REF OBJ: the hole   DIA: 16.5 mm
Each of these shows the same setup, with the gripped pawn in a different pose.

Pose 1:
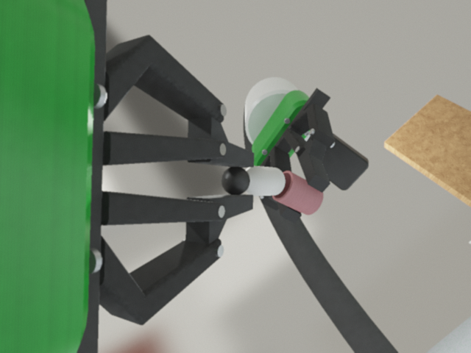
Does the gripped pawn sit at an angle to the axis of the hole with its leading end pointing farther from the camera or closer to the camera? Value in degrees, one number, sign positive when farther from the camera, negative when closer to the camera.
30
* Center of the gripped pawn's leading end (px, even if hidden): (273, 181)
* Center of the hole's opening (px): (281, 185)
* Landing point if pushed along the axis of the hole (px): (281, 185)

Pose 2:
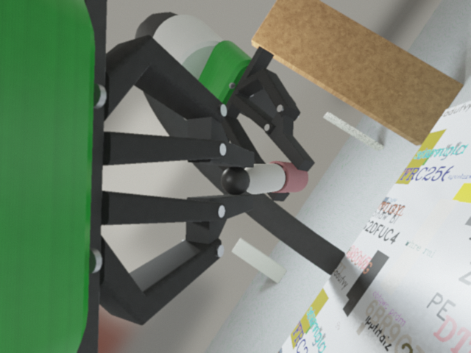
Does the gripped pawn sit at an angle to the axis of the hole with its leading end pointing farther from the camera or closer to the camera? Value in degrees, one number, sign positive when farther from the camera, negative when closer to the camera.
0
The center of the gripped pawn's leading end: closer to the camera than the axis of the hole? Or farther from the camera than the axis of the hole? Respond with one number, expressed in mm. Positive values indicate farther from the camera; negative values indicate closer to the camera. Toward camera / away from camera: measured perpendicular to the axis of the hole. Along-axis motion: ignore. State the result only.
-2.0
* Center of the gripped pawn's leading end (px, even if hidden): (273, 177)
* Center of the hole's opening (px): (274, 176)
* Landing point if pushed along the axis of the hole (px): (277, 177)

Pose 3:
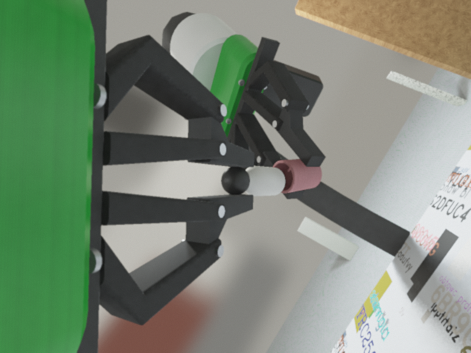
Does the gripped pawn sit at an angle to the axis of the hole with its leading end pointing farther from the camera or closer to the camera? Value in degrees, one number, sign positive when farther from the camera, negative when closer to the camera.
13
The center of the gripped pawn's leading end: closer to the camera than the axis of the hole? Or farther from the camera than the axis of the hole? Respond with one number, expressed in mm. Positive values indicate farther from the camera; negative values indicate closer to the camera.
3.5
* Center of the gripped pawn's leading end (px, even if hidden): (273, 181)
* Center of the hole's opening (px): (282, 176)
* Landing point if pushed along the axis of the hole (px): (278, 180)

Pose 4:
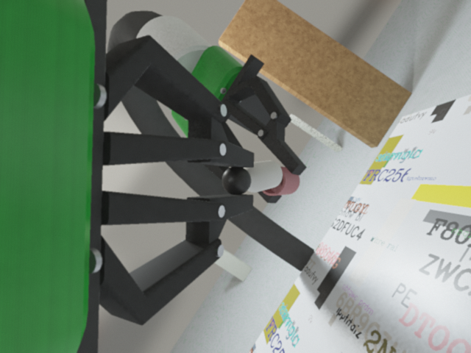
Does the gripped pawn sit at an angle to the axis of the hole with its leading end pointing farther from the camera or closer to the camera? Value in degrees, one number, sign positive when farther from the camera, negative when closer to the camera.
-3
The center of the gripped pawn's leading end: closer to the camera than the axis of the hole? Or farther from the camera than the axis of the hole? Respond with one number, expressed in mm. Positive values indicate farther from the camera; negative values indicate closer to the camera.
-5.4
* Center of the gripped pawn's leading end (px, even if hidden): (270, 174)
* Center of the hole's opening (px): (271, 180)
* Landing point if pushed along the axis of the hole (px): (279, 174)

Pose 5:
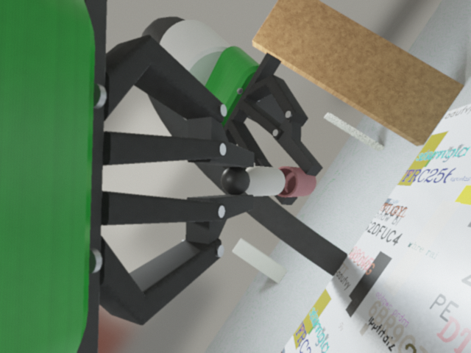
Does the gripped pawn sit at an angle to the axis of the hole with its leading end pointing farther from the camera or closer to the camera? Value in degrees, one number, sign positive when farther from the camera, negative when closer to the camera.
0
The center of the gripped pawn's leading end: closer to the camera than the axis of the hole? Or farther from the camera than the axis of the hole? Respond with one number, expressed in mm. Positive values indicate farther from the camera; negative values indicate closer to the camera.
0.0
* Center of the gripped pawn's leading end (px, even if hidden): (273, 181)
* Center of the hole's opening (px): (283, 181)
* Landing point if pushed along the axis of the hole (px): (283, 181)

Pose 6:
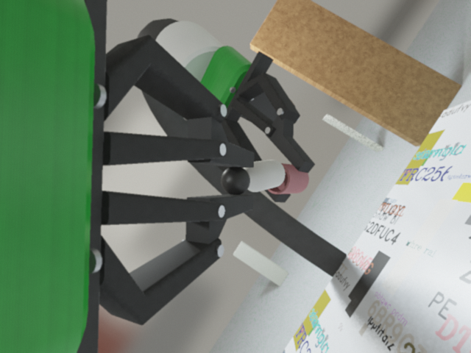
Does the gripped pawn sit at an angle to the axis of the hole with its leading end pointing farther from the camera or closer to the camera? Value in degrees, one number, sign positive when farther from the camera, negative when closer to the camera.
0
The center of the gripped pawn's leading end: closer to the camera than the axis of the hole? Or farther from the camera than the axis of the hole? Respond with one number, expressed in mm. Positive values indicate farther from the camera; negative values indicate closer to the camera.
-3.4
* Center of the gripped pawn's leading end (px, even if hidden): (273, 173)
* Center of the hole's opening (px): (276, 178)
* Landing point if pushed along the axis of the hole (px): (280, 173)

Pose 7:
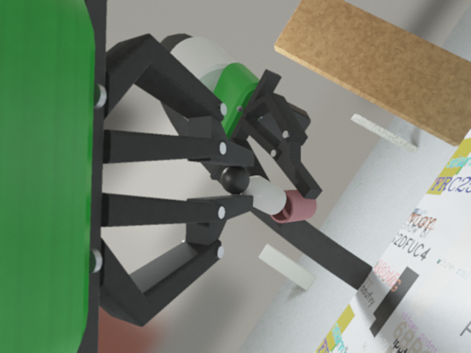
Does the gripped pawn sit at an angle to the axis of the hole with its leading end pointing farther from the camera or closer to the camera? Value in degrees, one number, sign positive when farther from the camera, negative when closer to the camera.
3
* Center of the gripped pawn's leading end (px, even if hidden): (274, 201)
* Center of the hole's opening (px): (279, 206)
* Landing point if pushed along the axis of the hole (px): (279, 201)

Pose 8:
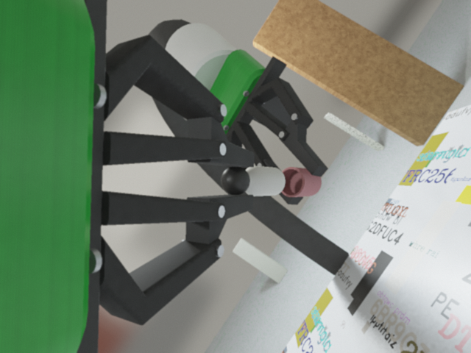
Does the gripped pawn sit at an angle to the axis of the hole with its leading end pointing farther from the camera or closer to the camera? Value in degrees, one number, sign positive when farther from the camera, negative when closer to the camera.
0
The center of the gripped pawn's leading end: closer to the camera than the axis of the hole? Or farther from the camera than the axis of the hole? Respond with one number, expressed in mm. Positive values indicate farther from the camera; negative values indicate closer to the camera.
0.1
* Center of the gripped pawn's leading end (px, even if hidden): (273, 181)
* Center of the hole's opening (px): (290, 182)
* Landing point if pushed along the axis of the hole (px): (290, 181)
